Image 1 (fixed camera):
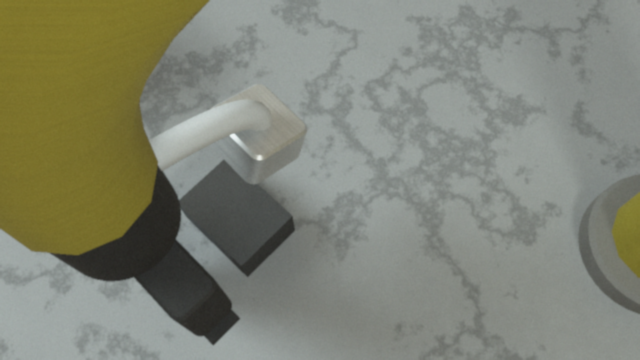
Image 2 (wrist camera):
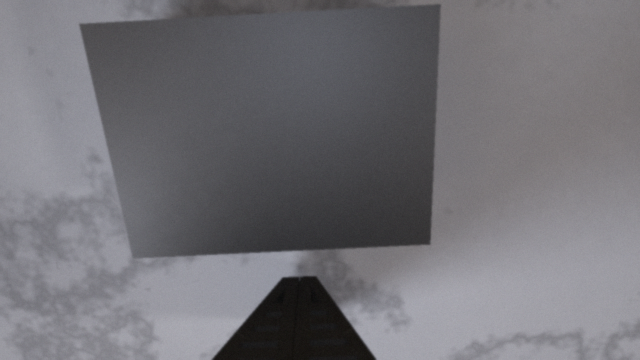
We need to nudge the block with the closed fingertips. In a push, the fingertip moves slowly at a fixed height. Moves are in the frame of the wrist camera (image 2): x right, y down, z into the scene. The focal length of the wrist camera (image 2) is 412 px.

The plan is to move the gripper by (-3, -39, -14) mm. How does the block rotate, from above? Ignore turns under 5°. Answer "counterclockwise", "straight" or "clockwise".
straight
